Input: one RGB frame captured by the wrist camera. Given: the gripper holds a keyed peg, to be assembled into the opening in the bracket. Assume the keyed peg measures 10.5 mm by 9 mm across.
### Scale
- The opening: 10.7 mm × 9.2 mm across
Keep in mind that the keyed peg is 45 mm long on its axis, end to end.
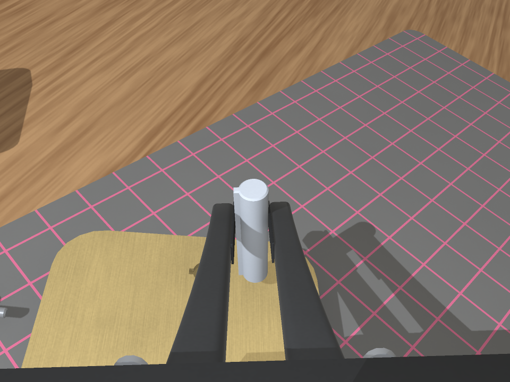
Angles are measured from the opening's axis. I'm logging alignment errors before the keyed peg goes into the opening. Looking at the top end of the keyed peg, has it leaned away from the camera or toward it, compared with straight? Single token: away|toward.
toward
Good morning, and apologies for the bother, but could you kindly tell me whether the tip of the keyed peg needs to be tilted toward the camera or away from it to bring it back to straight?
Toward
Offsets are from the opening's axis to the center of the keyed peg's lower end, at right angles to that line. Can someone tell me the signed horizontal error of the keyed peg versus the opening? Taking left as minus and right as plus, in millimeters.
+17.9 mm
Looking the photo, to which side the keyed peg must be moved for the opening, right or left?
Left
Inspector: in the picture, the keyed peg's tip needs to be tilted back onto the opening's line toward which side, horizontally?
Left
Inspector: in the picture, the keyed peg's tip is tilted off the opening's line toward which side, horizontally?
Right
